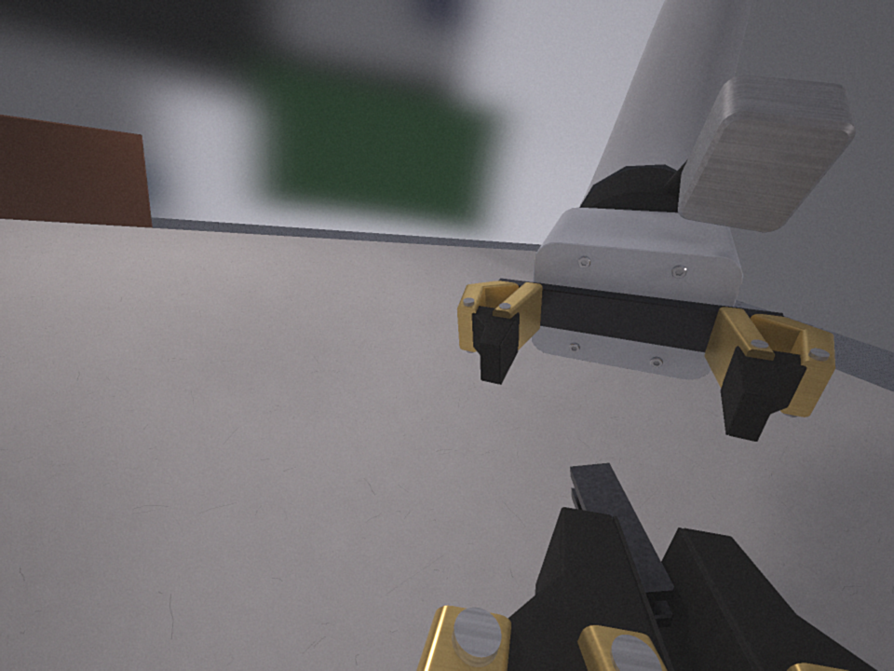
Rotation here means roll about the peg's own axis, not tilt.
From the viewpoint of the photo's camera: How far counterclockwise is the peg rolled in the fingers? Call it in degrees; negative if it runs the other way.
17
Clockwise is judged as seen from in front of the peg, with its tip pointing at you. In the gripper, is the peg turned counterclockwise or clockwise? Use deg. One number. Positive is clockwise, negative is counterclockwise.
17
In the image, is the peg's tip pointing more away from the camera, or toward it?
away
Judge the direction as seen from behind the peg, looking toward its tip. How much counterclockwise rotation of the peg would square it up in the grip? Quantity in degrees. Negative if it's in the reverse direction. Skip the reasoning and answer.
-17
